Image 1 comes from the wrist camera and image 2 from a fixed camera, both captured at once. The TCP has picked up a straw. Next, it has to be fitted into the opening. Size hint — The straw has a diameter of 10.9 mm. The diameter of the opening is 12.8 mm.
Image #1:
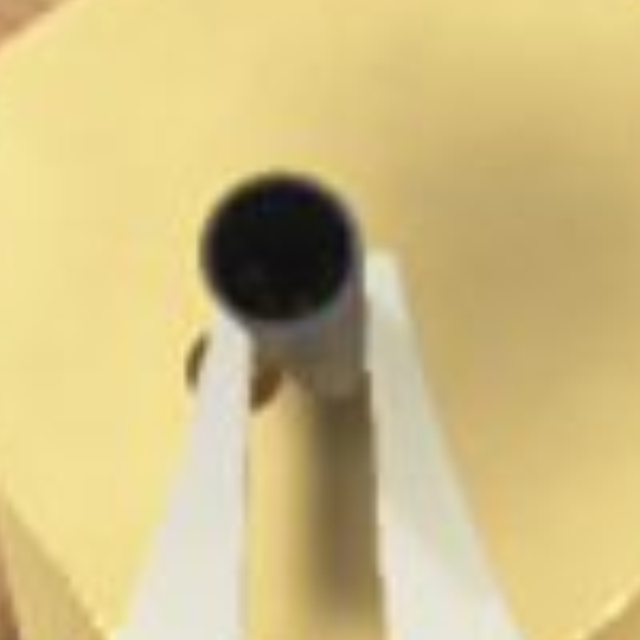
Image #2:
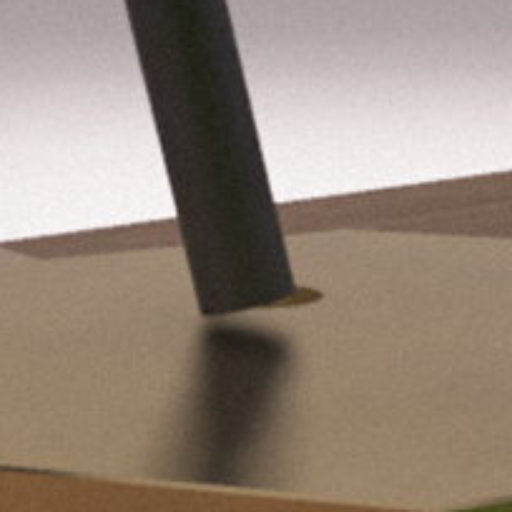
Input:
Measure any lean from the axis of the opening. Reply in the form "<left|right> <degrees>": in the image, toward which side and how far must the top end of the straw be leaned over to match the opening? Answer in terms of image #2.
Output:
right 13

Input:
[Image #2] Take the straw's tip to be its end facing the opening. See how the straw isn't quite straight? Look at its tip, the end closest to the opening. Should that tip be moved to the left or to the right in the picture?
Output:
Left

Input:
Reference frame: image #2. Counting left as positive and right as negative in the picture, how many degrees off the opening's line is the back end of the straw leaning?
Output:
13°

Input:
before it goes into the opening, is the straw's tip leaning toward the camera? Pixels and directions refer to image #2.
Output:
yes

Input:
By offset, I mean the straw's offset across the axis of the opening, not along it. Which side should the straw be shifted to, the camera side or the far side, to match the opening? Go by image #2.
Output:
The far side, 12 mm.

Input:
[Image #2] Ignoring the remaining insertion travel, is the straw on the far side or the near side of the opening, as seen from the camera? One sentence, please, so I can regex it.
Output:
It is on the near side.

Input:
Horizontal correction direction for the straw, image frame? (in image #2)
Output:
right

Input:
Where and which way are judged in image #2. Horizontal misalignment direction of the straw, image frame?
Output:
left

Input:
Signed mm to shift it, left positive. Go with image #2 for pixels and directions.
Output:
-2 mm
